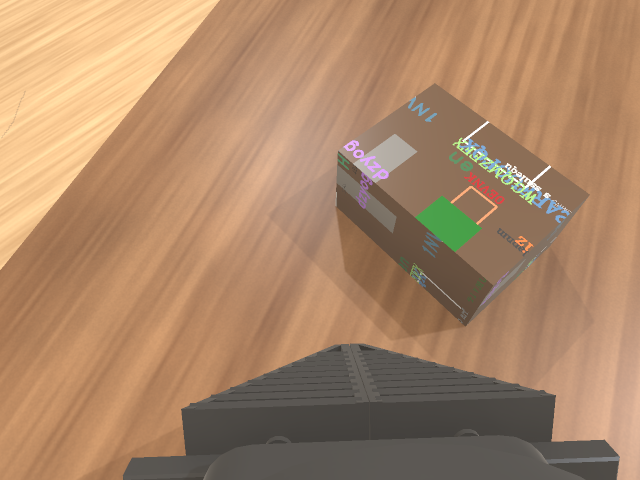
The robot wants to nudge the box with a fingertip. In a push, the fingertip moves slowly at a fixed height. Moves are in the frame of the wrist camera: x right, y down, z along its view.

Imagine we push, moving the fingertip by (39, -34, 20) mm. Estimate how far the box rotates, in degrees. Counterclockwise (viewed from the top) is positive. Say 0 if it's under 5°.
28

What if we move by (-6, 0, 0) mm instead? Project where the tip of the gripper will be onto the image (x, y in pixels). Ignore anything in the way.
(328, 365)

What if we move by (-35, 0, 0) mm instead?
(229, 365)

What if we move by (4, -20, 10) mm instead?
(362, 292)

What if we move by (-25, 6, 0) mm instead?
(263, 384)
